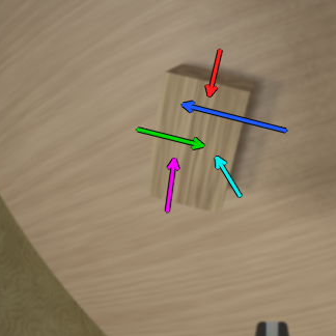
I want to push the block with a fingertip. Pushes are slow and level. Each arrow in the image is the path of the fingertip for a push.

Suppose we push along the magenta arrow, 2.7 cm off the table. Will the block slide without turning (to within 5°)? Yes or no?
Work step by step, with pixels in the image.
The push goes from [167, 210] to [174, 159].
In the image, it goes mostly up.
The center of mass is at [199, 137].
The push's line passes left of the center of mass.
Pushing up, left of the center of mass, turns it clockwise.
Answer: No
